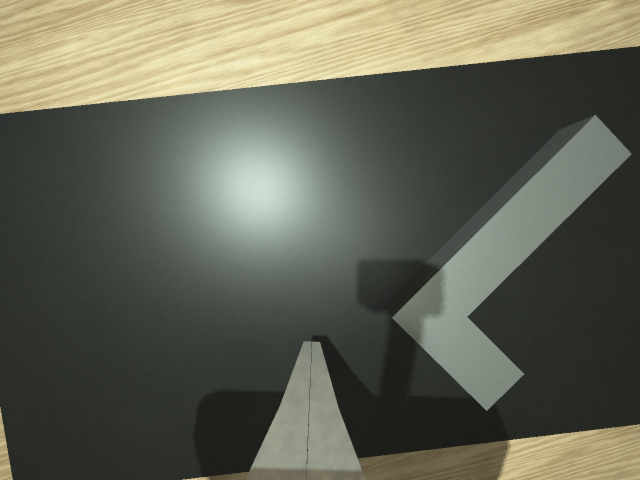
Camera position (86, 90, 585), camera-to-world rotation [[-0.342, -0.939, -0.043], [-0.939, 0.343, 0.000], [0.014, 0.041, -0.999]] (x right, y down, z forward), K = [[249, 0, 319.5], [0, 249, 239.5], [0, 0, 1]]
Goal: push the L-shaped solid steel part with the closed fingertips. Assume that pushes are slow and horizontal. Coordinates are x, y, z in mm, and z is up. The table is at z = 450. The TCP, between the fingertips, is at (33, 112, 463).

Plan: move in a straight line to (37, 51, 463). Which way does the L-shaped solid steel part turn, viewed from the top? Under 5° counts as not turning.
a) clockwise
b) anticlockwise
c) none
c

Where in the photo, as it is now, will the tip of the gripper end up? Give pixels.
(423, 296)

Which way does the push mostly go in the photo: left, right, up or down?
right

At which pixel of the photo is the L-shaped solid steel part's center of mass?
(490, 263)

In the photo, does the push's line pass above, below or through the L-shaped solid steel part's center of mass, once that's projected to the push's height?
Through it
